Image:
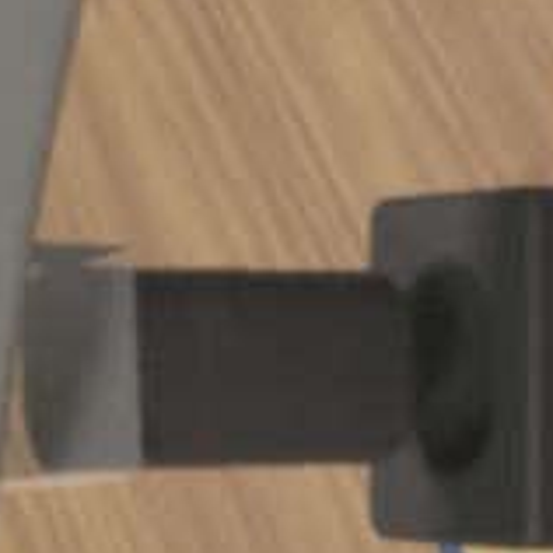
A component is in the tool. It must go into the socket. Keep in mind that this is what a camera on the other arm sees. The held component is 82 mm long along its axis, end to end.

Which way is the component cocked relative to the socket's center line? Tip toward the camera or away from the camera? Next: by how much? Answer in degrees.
Toward, 5.1°

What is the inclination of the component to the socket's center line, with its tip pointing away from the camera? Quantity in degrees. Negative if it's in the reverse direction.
-5.1

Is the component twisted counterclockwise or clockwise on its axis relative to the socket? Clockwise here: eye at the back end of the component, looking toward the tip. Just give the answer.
Counterclockwise

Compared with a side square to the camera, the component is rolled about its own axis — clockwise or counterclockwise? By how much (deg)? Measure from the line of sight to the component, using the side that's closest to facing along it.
Counterclockwise, 6.2°

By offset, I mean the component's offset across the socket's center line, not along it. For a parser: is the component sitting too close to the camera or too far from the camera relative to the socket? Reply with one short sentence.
It is too far from the camera.

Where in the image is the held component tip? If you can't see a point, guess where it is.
(381, 367)

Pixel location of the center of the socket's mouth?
(445, 368)

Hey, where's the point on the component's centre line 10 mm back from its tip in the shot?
(202, 367)

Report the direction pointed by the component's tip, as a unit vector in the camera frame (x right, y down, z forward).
[0.87, 0.00, 0.49]

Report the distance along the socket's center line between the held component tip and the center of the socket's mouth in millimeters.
3 mm

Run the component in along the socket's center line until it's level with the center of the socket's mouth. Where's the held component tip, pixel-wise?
(427, 367)

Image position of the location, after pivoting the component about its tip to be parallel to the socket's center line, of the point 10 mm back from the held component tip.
(210, 367)
